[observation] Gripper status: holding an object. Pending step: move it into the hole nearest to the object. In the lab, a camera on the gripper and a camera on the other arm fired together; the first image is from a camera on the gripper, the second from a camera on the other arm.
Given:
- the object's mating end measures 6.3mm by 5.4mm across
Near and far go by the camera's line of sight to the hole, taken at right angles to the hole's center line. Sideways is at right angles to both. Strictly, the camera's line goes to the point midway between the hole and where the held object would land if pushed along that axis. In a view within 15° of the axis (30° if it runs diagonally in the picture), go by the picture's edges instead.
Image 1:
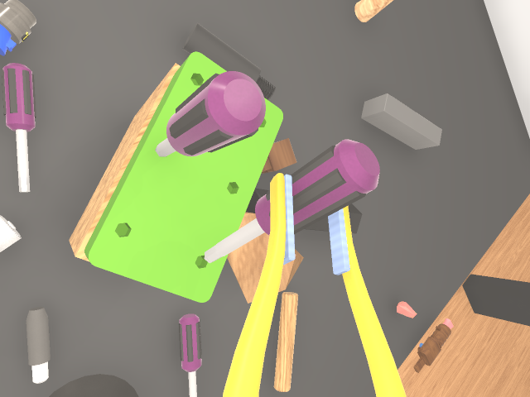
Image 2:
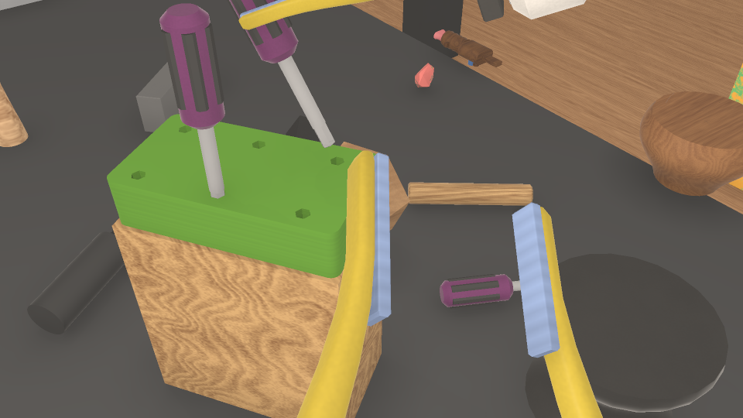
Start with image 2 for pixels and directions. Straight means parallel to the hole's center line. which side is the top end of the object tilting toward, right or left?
left

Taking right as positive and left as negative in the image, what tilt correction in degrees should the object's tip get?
-23°

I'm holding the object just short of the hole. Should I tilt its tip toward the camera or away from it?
Away from the camera.

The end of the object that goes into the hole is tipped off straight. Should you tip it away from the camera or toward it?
away

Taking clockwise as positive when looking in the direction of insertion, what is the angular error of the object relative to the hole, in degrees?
-12°

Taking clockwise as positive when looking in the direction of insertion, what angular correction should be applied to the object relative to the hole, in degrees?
12°

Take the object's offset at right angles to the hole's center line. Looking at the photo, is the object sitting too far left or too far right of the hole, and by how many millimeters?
Too far left, 3 mm

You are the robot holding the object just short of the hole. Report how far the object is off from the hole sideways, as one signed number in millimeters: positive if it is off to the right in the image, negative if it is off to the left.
-3 mm
